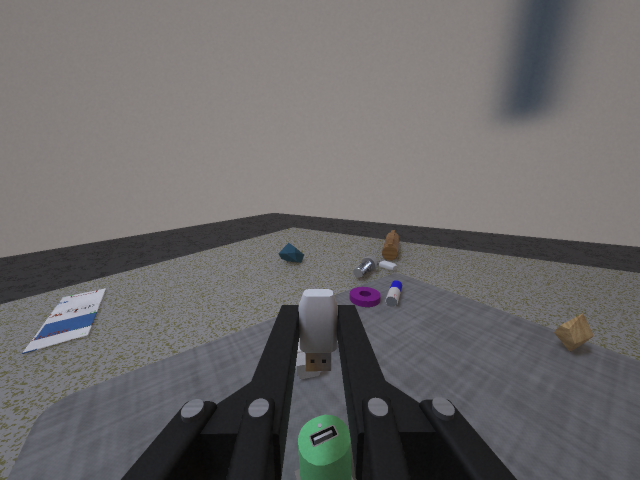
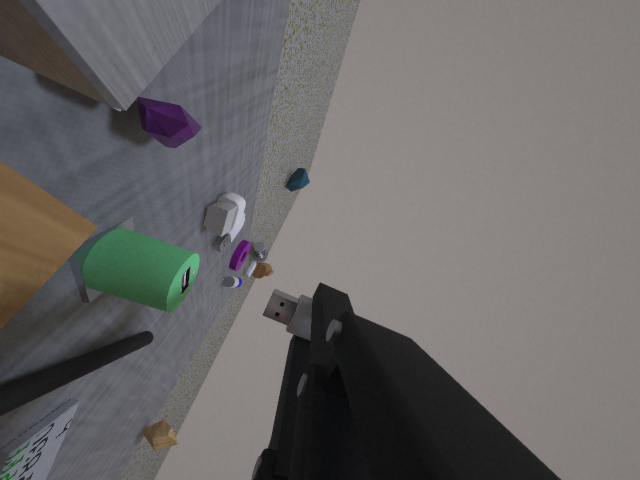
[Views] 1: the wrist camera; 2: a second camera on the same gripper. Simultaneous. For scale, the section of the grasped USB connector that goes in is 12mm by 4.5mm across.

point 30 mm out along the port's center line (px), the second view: [256, 304]
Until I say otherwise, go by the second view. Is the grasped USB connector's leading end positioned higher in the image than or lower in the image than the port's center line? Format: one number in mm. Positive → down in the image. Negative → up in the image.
-2.6
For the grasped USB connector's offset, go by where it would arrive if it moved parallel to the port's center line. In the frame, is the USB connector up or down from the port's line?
It's up from the line in the frame.
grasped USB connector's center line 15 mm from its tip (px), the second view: [299, 314]
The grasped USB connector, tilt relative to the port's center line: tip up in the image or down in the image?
up
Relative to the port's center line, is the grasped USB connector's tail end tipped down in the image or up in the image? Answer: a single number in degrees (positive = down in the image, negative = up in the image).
4
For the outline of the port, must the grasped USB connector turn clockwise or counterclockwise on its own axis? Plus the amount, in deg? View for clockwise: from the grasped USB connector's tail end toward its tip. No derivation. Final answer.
counterclockwise, 22°
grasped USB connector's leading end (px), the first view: [318, 367]
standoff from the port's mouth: 34.3 mm
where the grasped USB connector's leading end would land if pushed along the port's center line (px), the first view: [321, 429]
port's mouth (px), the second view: [185, 281]
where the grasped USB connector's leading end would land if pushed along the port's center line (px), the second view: [190, 275]
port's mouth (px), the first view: [323, 435]
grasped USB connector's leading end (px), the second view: [268, 301]
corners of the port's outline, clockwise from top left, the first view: [310, 436], [333, 425], [337, 434], [313, 445]
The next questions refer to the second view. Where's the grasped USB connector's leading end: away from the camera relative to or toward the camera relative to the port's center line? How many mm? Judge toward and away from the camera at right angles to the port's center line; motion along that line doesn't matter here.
away, 2.1 mm
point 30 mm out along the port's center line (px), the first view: [321, 381]
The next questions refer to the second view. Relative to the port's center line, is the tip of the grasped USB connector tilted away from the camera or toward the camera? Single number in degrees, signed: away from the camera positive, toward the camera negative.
2
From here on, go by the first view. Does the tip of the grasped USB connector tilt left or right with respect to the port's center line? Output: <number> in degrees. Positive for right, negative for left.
-2
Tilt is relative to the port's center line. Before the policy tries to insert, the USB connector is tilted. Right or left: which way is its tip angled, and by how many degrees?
Left, 2 degrees
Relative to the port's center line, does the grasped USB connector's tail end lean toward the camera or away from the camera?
toward
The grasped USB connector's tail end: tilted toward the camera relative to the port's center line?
yes
